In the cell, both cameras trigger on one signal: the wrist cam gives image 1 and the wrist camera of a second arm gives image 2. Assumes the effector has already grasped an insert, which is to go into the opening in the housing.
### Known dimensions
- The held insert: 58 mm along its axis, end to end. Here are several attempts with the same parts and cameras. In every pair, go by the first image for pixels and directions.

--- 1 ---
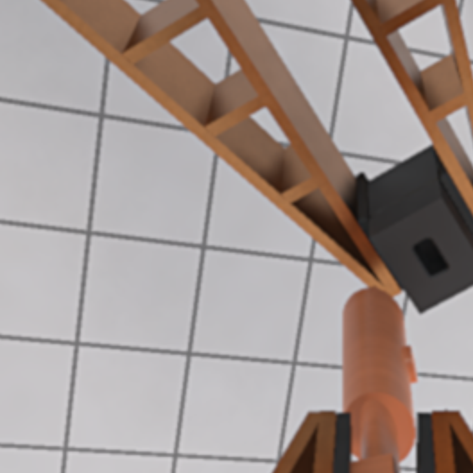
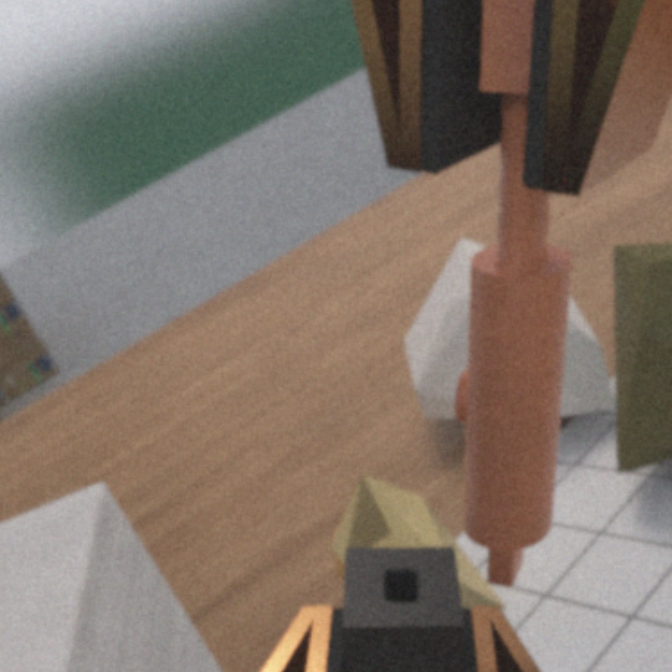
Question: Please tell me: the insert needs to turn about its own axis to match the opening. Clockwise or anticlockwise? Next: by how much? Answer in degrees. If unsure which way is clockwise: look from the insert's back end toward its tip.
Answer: anticlockwise, 19 degrees

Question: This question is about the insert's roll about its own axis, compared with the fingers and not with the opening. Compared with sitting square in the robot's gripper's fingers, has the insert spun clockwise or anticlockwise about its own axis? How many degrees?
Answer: anticlockwise, 12 degrees

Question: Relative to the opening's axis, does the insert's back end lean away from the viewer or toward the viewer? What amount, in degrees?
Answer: away, 1 degree

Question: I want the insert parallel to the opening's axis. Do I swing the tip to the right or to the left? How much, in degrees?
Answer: right, 1 degree

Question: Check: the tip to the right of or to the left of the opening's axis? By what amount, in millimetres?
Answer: left, 9.0 mm

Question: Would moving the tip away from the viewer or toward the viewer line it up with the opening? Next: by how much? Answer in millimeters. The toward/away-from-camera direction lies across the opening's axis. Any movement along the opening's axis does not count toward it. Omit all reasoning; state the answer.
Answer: toward, 6.4 mm

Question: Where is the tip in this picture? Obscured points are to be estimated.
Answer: [372, 302]

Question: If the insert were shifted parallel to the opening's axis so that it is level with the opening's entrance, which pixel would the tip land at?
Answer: [372, 301]

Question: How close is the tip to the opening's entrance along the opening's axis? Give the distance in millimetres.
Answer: 0.2 mm

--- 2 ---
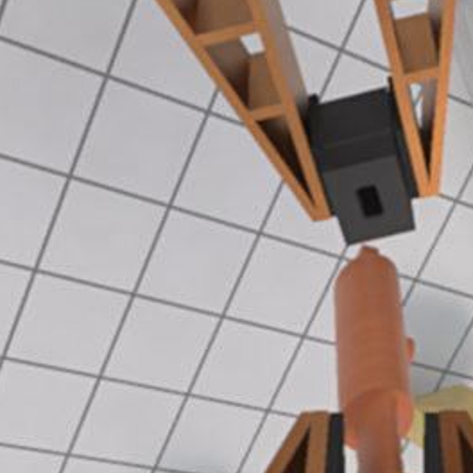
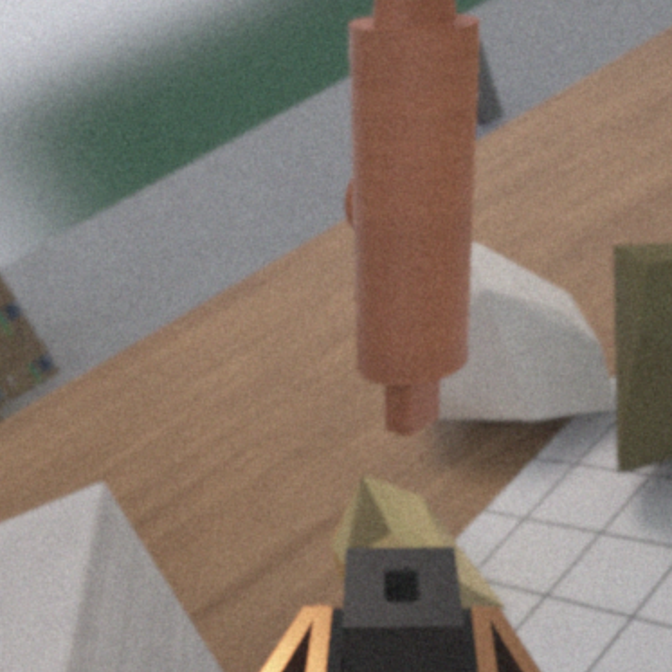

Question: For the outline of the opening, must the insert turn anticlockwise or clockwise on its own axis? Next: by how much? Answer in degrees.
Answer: anticlockwise, 35 degrees

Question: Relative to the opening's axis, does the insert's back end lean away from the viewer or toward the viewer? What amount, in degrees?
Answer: 0 degrees

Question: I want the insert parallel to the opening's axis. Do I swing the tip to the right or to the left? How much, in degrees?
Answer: 0 degrees

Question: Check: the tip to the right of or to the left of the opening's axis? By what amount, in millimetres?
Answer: left, 1.6 mm

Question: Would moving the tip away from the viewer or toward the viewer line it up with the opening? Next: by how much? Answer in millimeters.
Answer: away, 3.6 mm

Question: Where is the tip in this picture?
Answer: [364, 260]

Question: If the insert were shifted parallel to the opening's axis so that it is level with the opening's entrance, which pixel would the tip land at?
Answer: [358, 184]

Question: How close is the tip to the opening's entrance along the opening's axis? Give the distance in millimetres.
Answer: 20.3 mm

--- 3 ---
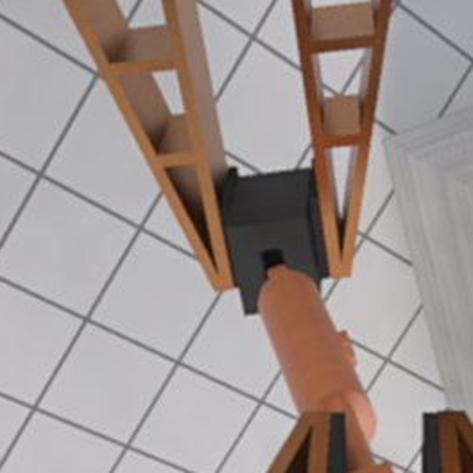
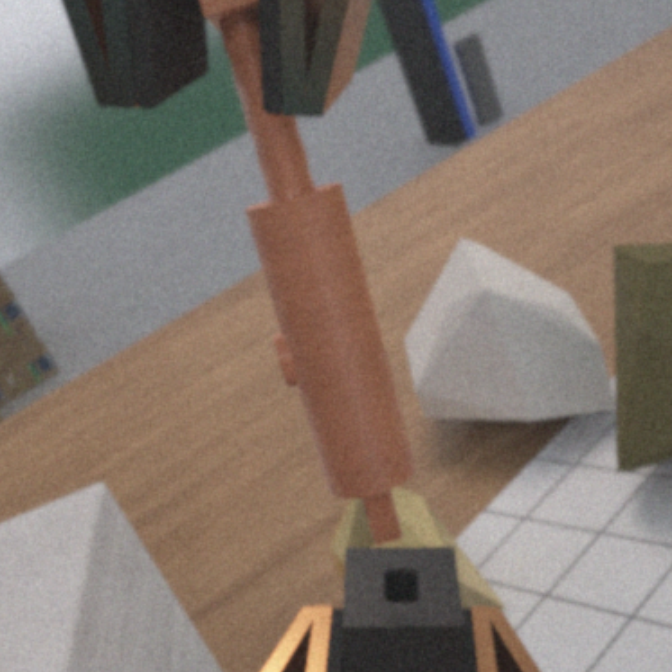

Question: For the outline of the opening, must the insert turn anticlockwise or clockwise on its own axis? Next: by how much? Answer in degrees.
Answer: clockwise, 4 degrees

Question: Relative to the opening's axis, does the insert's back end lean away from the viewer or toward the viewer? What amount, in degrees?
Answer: away, 6 degrees

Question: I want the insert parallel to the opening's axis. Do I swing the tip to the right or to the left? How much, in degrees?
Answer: right, 17 degrees

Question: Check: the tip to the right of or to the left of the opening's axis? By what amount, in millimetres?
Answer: right, 1.2 mm

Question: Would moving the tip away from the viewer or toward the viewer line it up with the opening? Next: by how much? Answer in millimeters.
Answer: away, 1.1 mm

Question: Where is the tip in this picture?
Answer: [280, 281]

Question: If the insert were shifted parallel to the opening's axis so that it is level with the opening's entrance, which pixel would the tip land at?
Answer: [282, 262]

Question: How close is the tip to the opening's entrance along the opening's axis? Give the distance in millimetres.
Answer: 6.8 mm

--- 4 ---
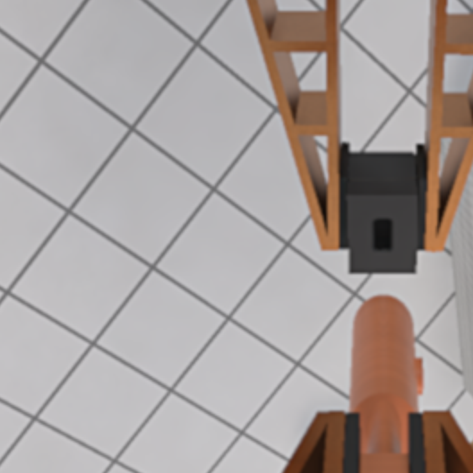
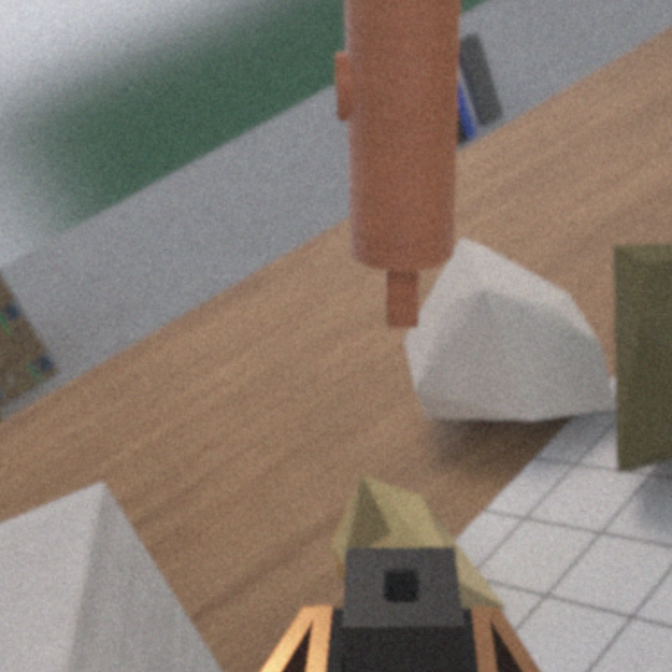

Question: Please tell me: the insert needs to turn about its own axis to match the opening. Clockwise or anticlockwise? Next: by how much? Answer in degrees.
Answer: 0 degrees

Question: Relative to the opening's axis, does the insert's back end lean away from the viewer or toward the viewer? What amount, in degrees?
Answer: 0 degrees

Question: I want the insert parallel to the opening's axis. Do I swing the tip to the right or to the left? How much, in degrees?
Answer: 0 degrees

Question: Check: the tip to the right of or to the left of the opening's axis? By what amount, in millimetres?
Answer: 0.0 mm

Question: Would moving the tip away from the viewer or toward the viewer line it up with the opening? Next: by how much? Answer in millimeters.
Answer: 0.0 mm

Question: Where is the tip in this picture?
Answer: [383, 311]

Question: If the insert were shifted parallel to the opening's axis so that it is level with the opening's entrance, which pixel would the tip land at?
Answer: [382, 235]

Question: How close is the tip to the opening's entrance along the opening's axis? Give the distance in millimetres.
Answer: 29.0 mm

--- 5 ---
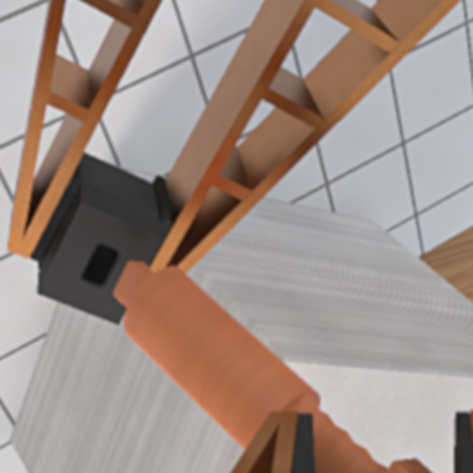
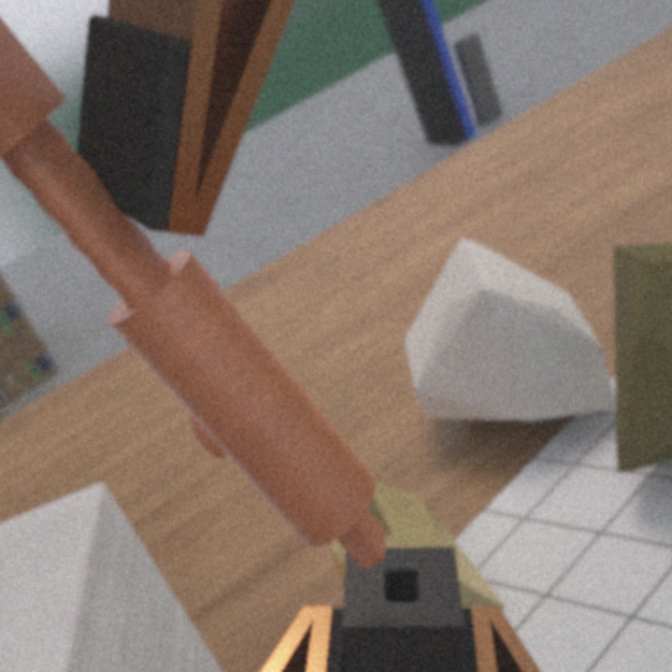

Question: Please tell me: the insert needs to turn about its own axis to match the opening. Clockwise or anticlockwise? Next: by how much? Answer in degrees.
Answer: 0 degrees

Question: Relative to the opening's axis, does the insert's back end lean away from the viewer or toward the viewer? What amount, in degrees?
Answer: away, 19 degrees

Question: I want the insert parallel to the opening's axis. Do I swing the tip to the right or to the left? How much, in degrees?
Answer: right, 30 degrees

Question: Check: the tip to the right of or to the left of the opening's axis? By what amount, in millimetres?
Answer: right, 3.4 mm

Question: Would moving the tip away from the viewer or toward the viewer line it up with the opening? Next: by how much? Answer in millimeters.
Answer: away, 0.3 mm

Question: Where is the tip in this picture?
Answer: [127, 278]

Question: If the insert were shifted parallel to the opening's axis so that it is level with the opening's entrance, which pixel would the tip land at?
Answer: [125, 261]

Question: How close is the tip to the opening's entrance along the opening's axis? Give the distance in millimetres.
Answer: 5.5 mm

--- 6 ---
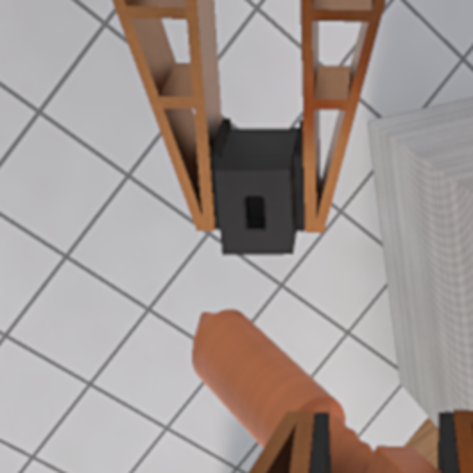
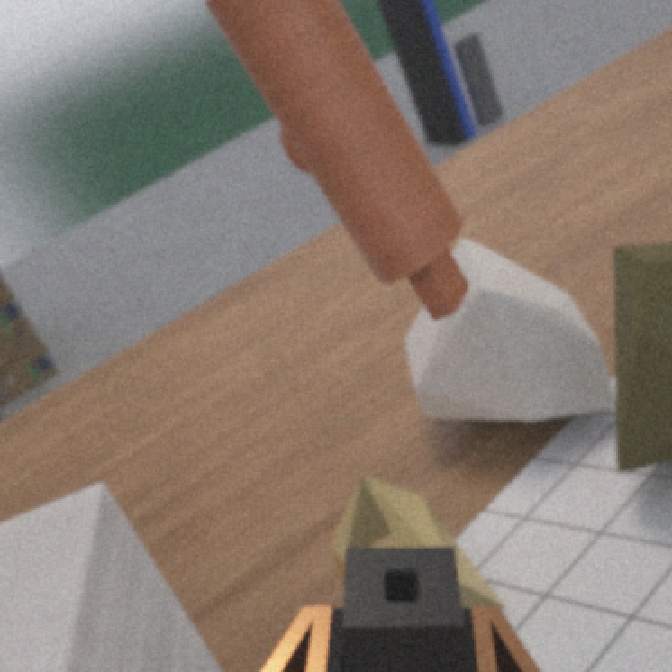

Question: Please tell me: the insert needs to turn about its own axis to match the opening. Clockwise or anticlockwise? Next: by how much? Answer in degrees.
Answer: anticlockwise, 22 degrees

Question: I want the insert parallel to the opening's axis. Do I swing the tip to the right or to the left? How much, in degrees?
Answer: right, 29 degrees

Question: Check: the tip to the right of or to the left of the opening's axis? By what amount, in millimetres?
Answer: left, 2.6 mm

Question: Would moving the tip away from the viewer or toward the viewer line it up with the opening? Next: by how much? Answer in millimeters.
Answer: toward, 7.9 mm

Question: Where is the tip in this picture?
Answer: [204, 329]

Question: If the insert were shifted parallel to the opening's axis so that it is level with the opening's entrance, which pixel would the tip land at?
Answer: [227, 251]

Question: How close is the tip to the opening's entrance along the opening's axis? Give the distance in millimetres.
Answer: 27.9 mm
